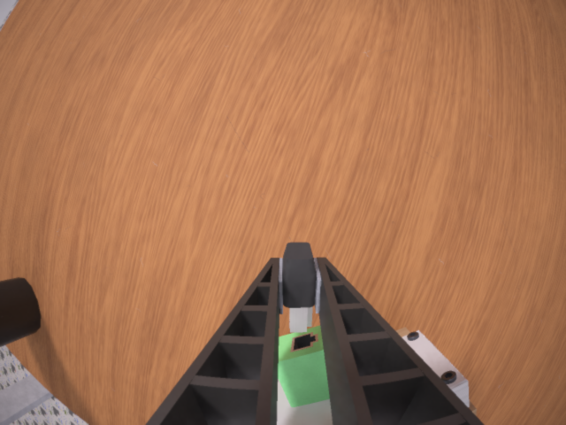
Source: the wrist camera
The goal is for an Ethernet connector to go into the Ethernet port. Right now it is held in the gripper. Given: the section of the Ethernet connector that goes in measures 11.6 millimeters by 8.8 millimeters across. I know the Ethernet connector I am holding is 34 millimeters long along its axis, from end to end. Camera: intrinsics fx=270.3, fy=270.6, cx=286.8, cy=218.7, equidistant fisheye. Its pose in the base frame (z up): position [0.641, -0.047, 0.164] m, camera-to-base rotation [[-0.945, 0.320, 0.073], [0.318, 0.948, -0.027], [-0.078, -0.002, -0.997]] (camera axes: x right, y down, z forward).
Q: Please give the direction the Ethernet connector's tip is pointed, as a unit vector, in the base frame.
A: [0.32, 0.89, -0.34]
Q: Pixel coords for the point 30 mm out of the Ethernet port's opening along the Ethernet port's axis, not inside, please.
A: (279, 277)
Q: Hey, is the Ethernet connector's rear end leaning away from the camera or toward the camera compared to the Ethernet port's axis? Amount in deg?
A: toward, 24°
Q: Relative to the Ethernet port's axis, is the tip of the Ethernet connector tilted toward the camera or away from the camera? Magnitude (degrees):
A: away, 24°
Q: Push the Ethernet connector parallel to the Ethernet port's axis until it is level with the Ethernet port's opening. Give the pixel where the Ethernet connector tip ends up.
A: (304, 342)
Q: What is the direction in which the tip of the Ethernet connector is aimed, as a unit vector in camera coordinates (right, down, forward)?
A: [0.01, 0.94, 0.34]
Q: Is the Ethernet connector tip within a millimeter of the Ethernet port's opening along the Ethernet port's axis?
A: no
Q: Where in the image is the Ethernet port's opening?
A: (302, 341)
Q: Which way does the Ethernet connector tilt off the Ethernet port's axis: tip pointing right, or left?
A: left
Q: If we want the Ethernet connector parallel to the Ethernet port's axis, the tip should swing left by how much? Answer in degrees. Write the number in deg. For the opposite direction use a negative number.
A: -15
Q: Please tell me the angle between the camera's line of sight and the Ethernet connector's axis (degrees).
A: 48°
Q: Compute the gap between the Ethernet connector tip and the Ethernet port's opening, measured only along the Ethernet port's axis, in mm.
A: 9 mm
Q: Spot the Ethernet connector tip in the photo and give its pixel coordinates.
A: (297, 323)
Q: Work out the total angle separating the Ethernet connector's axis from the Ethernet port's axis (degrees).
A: 28°
